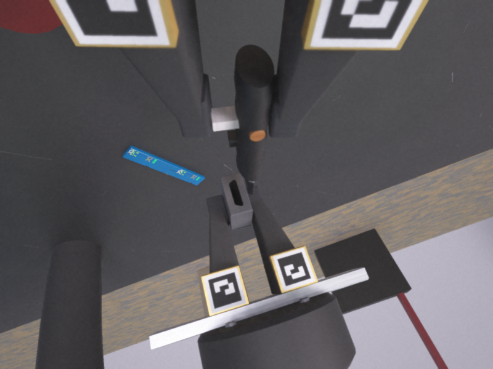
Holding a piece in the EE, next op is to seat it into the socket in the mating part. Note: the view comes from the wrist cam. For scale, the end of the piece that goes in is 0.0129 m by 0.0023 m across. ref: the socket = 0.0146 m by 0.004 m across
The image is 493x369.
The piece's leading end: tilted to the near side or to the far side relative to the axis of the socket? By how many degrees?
0°
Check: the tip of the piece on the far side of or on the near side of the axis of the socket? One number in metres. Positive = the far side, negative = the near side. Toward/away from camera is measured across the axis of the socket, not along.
+0.004
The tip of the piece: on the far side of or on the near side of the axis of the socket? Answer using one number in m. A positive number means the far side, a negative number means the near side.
+0.004
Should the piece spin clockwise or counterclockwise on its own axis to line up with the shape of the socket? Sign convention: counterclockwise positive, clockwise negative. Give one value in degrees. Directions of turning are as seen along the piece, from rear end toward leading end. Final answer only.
+6
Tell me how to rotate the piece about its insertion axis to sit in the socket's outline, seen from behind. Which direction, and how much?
Counterclockwise, 6 degrees
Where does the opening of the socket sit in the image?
(235, 193)
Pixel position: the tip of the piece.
(248, 183)
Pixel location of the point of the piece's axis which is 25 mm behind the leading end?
(249, 154)
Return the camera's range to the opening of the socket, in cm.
12.9 cm
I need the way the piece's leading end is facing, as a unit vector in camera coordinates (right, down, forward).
[-0.02, 0.47, 0.88]
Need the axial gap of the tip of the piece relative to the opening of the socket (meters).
0.003
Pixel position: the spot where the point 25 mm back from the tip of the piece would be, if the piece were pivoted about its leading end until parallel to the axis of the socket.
(249, 154)
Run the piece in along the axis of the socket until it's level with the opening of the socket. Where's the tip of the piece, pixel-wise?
(247, 186)
